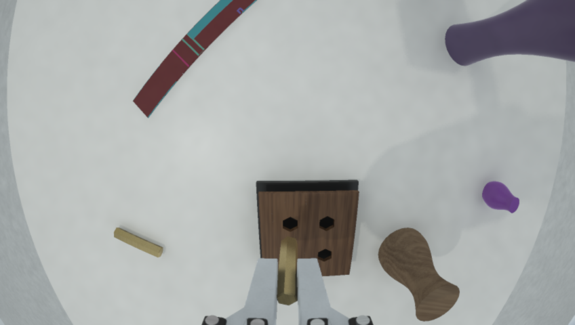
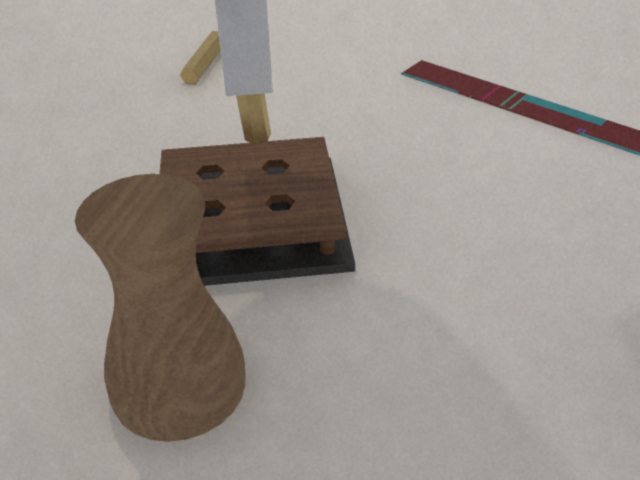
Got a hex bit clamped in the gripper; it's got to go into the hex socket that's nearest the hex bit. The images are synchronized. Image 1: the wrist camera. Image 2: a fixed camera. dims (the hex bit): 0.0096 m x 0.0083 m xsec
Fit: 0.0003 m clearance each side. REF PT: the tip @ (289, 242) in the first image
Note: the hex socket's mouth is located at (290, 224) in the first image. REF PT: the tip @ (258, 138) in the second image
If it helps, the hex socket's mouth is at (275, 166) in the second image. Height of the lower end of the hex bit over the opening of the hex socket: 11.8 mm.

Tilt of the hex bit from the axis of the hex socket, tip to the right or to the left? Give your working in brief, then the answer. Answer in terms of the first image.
Tip at (289, 242)
30 mm back along its center line: (287, 280)
If it were straight, that would be at (289, 276)
The difference has a component of 2.4 px to the left
At about 2.21 px/mm, that's 2.4 / 2.21 = 1.1 mm
Its tail end leans asin(1.1 / 30) = 2° that way, so its tip points to the right
So: Right

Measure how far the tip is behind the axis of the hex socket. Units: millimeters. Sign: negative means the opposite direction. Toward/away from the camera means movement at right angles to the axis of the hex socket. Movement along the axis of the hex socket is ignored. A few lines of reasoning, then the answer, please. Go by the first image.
The first image: tip at (289, 242), hex socket at (290, 224)
The second image: tip at (258, 138), hex socket at (275, 166)
Let g be the gap along the axis, d the offset away from the first image's camera, and s the offset to the right in the first image
s ≈ -0.7 mm
In the first image it looks 10.1 mm out along the axis: 0.47 g + 0.88 d = 10.1
In the second image it looks 10.1 mm out along the axis: 0.83 g - 0.02 d - 0.55 s = 10.1
Solving: g = 11.8 mm, d = 5.2 mm
So: 5.2

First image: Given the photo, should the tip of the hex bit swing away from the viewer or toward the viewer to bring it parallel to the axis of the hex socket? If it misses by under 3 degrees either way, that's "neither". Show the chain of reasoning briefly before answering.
If it were straight, the hex bit would be seen about 32° from end-on
It's seen about 37° from end-on
Its tail end leans 37 - 32 = 5° away from the viewer, so its tip points toward the viewer
So: Away

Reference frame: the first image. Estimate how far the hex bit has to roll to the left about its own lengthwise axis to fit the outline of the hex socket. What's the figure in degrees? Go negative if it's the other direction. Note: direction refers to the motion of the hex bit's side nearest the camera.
-13
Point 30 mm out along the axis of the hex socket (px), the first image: (290, 253)
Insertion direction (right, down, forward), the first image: [0.00, -0.24, 0.97]
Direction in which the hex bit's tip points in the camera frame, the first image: [0.03, -0.32, 0.95]
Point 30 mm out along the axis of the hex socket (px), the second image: (270, 90)
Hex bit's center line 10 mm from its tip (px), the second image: (253, 112)
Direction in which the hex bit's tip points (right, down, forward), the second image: [0.11, 0.78, 0.61]
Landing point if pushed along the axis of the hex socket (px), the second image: (260, 166)
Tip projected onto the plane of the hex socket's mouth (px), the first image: (289, 232)

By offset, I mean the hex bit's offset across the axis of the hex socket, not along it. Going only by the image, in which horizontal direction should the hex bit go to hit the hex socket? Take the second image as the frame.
Rightward

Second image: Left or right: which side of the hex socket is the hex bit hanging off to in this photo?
left
